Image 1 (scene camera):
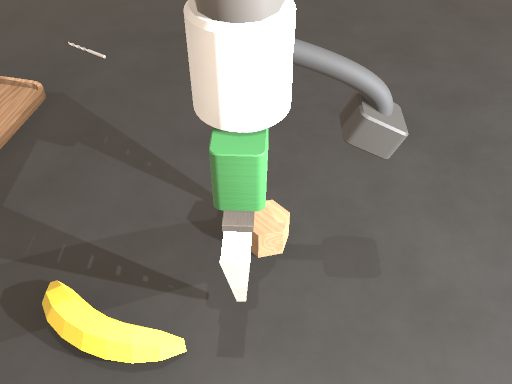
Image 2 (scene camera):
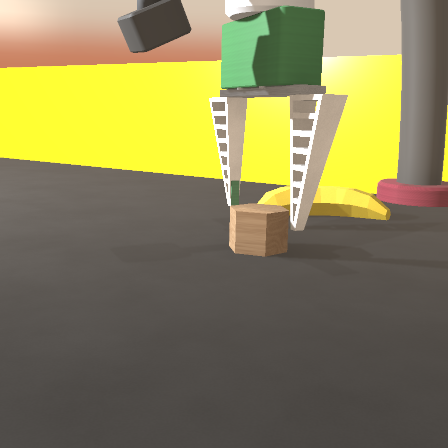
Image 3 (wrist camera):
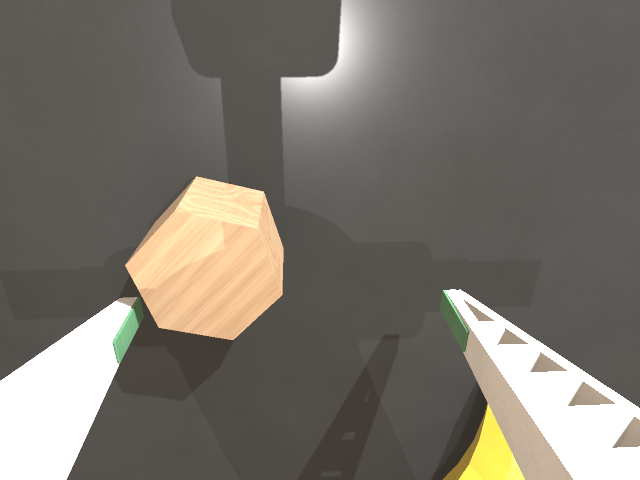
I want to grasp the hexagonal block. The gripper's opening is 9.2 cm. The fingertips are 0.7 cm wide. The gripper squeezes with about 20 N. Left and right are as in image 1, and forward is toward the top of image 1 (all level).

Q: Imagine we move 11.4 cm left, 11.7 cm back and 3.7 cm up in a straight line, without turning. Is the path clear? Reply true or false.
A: true
